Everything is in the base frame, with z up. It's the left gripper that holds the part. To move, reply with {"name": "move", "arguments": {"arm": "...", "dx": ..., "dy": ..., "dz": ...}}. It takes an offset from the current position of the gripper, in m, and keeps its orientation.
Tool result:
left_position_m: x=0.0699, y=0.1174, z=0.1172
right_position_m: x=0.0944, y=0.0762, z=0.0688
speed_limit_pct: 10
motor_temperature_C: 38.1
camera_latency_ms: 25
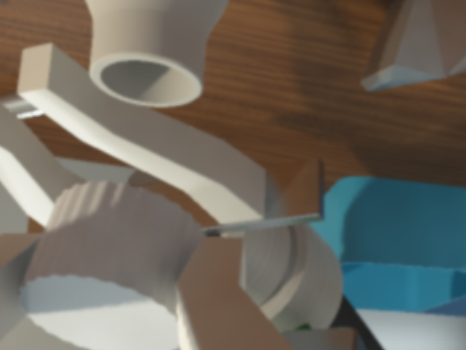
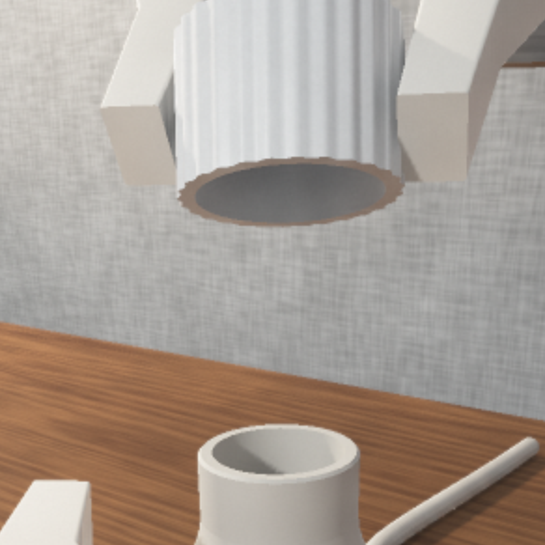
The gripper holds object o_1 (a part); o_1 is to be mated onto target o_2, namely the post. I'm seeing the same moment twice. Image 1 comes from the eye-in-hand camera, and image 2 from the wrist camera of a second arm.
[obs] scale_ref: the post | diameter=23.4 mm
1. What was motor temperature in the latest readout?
38.1 C
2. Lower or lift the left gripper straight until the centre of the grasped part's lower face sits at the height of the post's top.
{"name": "move", "arguments": {"arm": "left", "dx": 0.0000, "dy": 0.0000, "dz": -0.0336}}
